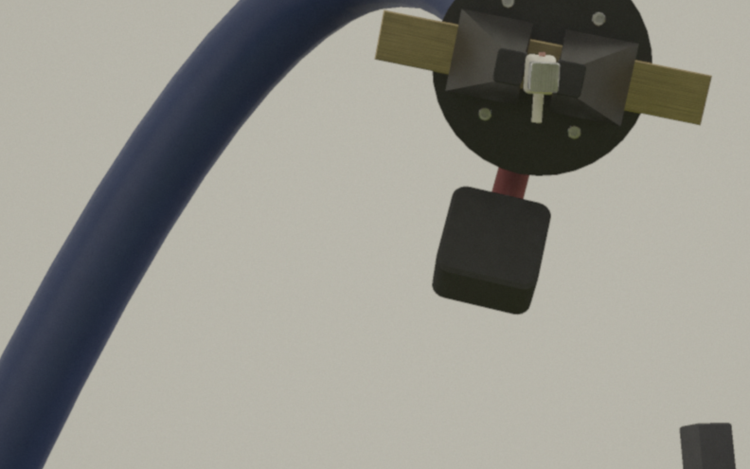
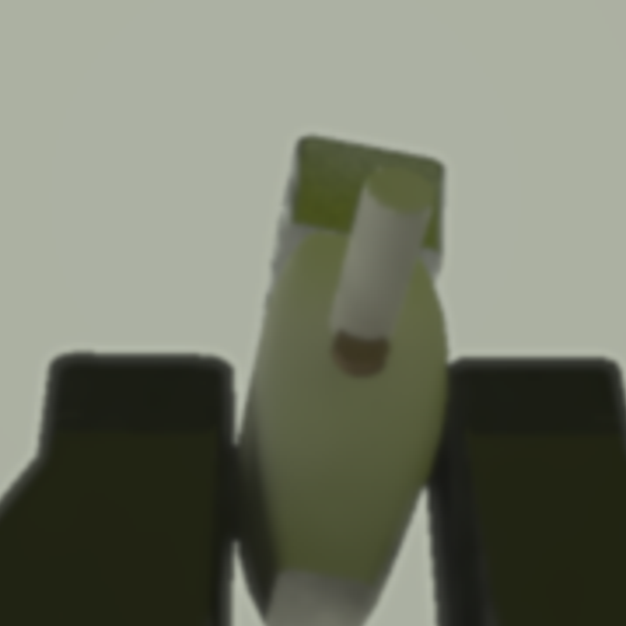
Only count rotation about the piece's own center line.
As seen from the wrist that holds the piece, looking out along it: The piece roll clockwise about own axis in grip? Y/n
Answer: yes
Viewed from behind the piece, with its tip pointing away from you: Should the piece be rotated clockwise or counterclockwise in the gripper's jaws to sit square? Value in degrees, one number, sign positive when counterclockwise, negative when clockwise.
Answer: +8
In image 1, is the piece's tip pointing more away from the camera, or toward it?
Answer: toward
